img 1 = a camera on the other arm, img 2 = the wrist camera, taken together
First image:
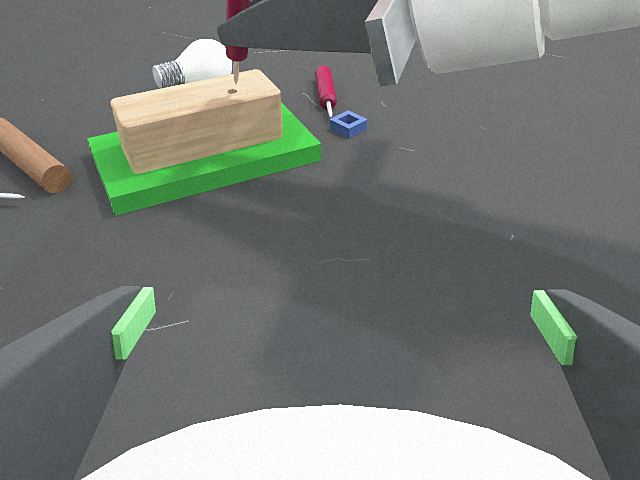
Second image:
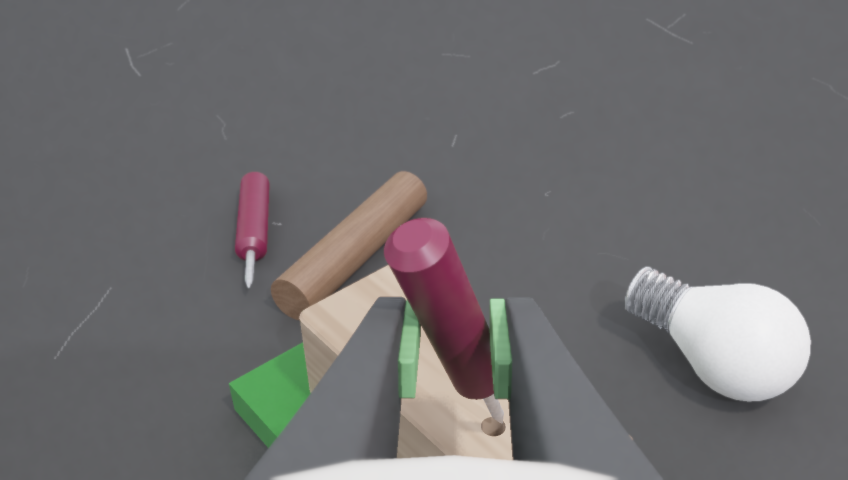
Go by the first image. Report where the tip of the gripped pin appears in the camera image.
(235, 84)
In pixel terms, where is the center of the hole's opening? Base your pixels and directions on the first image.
(232, 91)
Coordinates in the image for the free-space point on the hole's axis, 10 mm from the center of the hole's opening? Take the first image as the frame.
(230, 71)
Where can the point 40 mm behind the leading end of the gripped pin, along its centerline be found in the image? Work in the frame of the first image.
(237, 14)
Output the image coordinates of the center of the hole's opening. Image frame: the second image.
(493, 426)
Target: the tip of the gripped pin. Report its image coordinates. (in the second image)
(501, 422)
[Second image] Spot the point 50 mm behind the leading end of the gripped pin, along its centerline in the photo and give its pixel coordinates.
(428, 270)
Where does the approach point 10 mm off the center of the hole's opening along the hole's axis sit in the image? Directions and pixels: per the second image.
(495, 391)
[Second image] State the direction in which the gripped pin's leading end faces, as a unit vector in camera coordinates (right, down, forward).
[0.28, 0.62, 0.73]
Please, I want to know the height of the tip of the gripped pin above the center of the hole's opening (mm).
3 mm
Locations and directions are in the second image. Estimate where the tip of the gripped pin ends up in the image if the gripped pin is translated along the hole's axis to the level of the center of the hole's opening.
(501, 433)
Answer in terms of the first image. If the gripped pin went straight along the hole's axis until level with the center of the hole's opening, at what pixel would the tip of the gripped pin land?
(236, 90)
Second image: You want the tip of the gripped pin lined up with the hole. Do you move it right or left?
Left
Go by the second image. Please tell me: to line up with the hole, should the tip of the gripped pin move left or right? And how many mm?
Left, 2 mm
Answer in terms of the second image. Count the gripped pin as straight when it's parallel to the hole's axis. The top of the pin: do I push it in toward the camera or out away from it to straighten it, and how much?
Out away from the camera, 15 degrees
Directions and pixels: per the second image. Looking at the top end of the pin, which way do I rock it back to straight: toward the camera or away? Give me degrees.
Away from the camera, 15°
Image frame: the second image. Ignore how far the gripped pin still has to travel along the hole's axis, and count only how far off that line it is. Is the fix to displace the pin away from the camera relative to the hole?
Yes
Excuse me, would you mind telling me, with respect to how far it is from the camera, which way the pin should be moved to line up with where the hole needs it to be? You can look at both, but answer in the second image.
Farther from the camera
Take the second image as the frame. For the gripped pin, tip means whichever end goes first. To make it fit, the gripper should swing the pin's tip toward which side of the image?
Left
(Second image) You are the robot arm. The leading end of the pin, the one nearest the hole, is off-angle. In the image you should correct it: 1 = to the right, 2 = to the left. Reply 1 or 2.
2
